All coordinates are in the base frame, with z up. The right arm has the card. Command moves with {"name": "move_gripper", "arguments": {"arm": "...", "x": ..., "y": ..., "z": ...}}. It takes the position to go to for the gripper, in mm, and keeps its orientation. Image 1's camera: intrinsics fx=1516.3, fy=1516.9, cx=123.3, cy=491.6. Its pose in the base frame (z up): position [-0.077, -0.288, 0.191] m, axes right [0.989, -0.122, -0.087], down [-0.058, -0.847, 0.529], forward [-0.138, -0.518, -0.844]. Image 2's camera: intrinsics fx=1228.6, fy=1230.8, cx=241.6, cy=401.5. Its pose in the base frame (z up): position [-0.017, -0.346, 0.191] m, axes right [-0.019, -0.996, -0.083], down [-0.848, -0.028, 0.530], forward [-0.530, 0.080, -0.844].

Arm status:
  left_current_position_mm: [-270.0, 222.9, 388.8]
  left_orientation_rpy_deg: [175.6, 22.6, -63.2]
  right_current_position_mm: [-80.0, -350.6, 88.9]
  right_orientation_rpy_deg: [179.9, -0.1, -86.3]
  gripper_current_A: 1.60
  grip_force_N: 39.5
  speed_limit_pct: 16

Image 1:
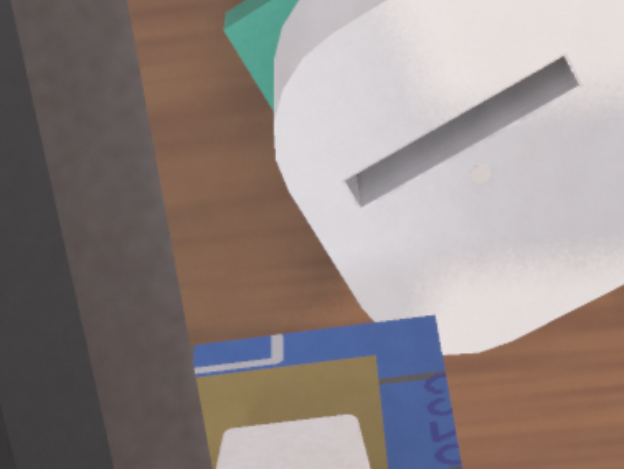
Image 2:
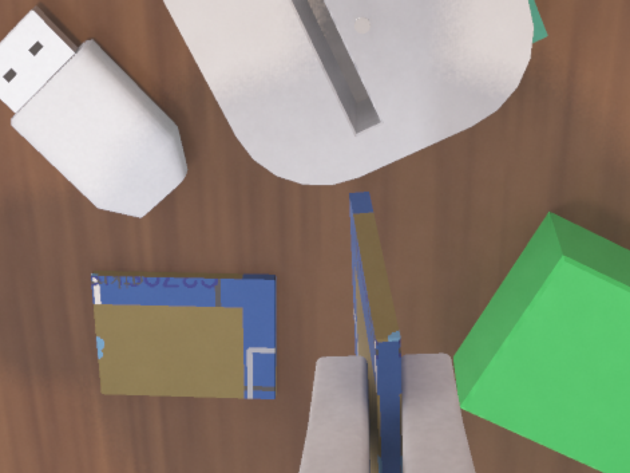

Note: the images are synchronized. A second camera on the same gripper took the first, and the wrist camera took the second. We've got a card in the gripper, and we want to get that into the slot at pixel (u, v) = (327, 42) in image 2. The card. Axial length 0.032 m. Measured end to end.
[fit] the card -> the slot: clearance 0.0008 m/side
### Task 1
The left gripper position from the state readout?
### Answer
[-270.0, 222.9, 388.8]
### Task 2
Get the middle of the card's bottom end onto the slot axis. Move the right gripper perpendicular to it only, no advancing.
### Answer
{"name": "move_gripper", "arguments": {"arm": "right", "x": -62.5, "y": -345.5, "z": 88.9}}
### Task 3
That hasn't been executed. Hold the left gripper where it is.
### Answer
{"name": "move_gripper", "arguments": {"arm": "left", "x": -270.0, "y": 222.9, "z": 388.8}}
